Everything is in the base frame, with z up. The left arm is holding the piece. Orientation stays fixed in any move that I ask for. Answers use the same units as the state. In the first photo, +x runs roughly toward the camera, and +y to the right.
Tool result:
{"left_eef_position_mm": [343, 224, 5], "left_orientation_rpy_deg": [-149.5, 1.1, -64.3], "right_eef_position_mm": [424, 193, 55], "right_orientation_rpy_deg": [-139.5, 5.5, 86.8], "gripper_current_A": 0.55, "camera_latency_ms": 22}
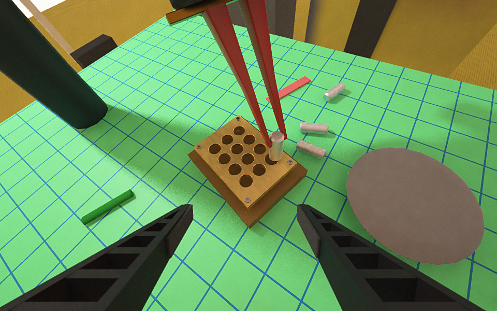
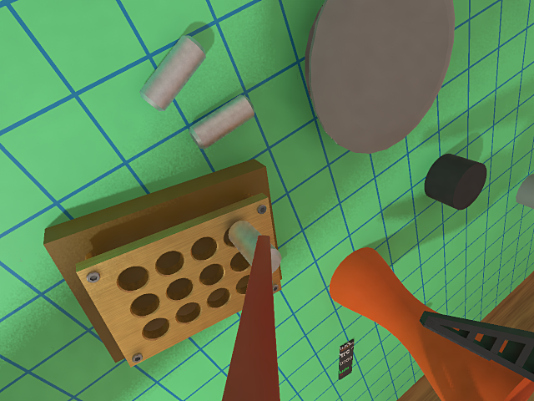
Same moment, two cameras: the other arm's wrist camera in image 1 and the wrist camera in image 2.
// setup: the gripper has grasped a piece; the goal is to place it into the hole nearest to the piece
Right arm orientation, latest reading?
[-139.5, 5.5, 86.8]

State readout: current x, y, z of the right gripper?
[424, 193, 55]

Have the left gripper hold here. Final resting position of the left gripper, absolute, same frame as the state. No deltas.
[343, 224, 5]
